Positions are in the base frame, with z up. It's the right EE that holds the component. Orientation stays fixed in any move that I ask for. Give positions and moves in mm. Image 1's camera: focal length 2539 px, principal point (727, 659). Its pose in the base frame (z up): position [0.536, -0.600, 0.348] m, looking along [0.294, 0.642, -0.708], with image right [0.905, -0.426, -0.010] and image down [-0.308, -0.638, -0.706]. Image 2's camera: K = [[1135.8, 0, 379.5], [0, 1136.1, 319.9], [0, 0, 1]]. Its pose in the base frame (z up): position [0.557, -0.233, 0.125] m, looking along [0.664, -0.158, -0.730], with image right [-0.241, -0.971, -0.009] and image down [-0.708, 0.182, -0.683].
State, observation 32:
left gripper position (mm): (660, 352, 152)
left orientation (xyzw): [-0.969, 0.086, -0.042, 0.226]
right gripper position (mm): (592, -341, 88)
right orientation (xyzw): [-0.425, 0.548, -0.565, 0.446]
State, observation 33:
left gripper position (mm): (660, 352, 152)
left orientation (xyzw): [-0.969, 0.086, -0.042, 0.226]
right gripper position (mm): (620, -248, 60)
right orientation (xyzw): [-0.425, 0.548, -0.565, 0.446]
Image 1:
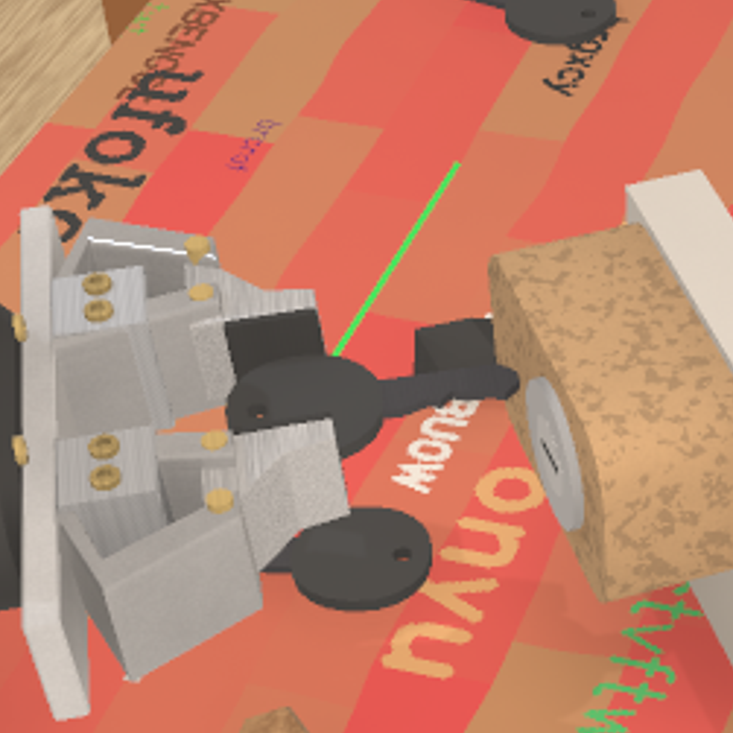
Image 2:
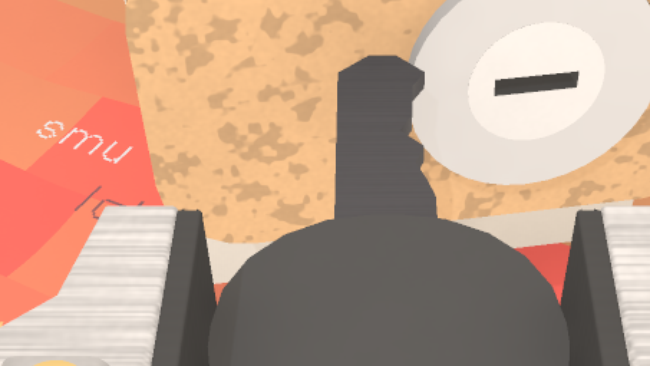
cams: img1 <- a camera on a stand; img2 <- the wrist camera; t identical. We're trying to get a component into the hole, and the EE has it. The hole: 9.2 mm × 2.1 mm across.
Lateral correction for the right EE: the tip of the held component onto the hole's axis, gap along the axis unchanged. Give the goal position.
(619, -265, 55)
